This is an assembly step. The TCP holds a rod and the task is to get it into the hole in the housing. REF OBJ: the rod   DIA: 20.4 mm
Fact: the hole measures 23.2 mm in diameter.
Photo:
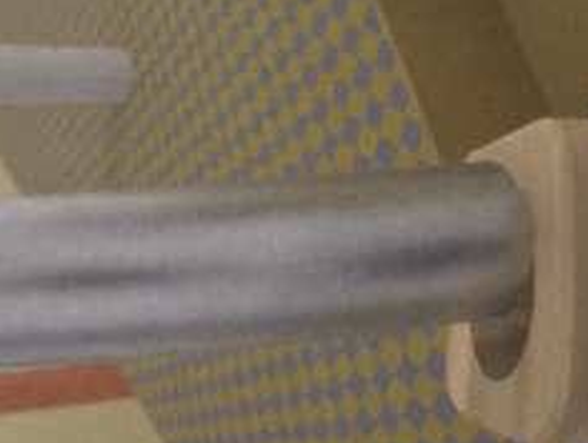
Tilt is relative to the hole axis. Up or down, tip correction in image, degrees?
Down 7°

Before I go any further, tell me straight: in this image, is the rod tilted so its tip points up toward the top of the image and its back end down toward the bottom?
Yes

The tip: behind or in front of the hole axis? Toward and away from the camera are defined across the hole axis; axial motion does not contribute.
In front

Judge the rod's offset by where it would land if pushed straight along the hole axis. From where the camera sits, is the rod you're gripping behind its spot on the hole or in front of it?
In front

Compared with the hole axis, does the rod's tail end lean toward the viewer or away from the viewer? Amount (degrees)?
7° toward

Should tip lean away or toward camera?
toward

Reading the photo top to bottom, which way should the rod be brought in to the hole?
Toward the bottom

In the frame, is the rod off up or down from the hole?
up
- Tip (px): (490,239)
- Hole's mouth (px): (498,294)
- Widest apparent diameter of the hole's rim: 176 px
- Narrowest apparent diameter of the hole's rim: 65 px
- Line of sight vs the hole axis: 67°
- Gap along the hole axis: 2.2 mm
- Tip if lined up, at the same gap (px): (483,294)
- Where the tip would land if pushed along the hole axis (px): (505,239)
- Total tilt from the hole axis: 10°
